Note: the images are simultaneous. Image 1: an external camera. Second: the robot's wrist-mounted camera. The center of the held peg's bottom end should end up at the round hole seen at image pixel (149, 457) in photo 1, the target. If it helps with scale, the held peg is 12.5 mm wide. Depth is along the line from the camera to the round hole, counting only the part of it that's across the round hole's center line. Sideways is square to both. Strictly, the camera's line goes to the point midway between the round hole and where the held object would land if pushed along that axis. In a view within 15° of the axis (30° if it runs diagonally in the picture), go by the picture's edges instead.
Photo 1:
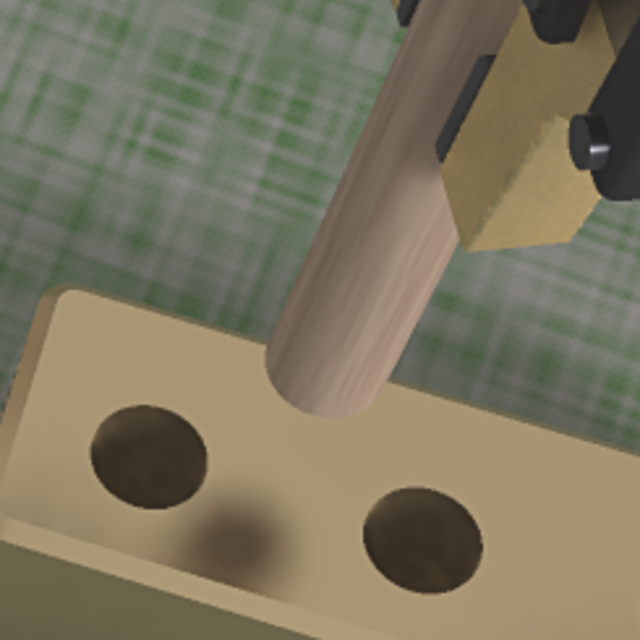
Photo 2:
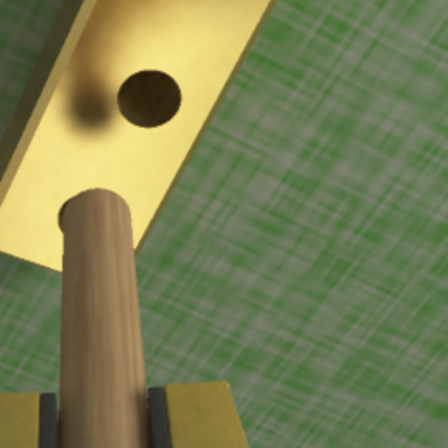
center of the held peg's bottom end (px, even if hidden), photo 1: [323, 369]
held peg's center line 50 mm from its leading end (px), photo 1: [448, 108]
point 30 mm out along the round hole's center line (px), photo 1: [205, 324]
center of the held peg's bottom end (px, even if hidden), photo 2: [97, 214]
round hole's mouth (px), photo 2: [88, 219]
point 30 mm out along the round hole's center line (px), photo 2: [91, 306]
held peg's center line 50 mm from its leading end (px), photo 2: [103, 400]
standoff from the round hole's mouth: 21 mm
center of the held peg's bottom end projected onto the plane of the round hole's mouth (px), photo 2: [94, 160]
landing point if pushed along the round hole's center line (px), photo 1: [278, 459]
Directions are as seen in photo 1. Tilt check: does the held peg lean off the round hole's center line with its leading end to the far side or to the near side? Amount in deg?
near side, 0.5°
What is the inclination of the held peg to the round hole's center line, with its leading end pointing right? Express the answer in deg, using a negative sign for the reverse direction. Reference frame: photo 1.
+0.4
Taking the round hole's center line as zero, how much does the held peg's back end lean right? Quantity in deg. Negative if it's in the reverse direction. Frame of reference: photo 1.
-0.4
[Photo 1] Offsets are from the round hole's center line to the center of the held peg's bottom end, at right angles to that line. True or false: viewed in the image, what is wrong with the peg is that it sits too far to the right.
True
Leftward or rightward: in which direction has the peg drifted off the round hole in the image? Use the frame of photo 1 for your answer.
Rightward
